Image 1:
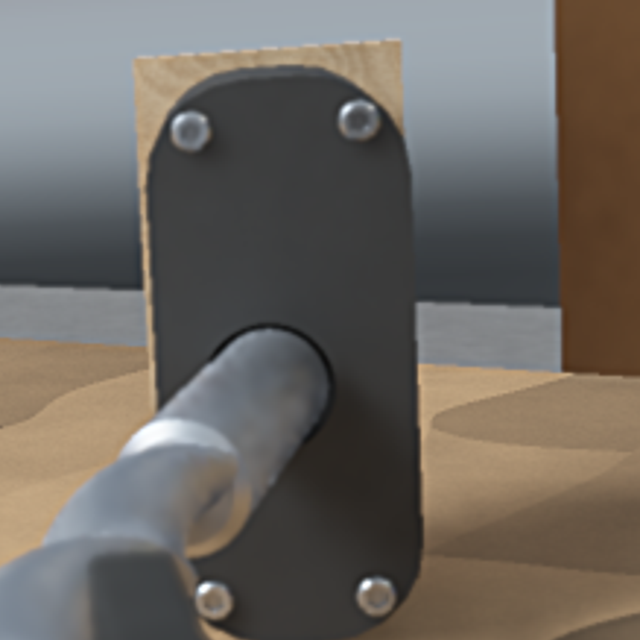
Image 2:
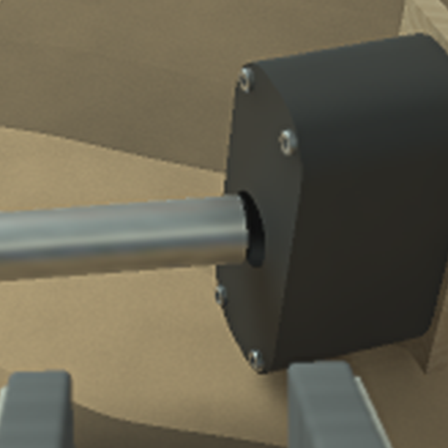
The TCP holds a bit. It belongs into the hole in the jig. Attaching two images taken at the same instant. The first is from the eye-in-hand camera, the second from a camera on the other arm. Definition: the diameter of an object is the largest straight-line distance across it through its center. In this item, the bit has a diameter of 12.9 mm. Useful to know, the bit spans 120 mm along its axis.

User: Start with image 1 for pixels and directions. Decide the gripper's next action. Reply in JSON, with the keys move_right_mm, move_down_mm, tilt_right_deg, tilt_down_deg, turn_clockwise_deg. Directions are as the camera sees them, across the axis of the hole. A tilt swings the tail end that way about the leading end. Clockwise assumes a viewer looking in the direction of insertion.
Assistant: {"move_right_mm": -0.4, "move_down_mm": 0.9, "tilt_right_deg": 10, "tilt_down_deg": -1, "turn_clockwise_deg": 0}
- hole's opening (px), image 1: (268, 389)
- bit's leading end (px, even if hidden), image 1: (272, 383)
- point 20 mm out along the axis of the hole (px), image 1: (272, 423)
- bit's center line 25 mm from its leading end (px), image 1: (234, 427)
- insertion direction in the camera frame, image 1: [0.18, -0.17, 0.97]
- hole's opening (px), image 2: (249, 229)
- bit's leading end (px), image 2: (245, 228)
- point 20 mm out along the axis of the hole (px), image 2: (150, 250)
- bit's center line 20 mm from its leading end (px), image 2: (141, 236)
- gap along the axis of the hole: 1.1 mm
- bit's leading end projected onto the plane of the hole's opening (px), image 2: (250, 227)
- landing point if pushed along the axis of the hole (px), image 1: (272, 381)
